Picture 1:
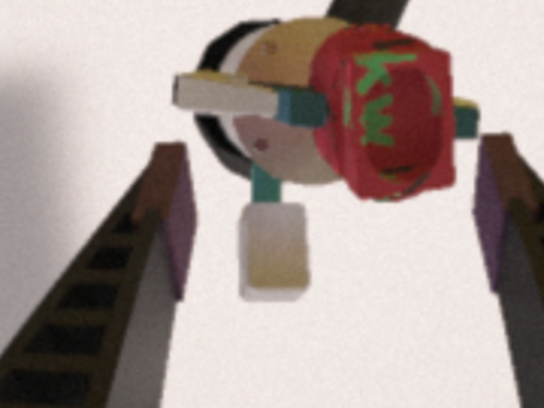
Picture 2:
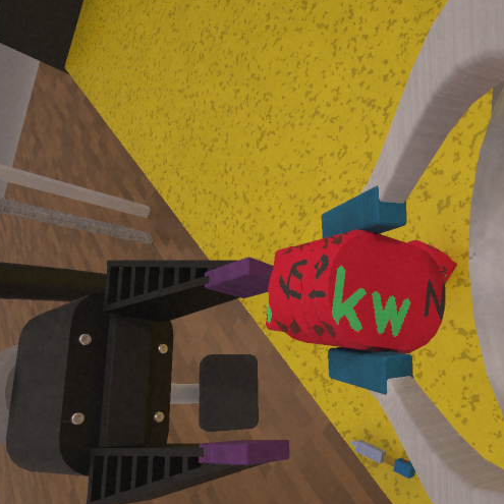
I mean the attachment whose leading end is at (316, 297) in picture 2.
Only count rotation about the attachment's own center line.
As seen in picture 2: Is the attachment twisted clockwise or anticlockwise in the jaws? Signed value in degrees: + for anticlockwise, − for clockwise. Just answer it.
-11

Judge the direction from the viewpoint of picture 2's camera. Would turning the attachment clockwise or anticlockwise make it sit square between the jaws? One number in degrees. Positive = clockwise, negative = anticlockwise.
-11
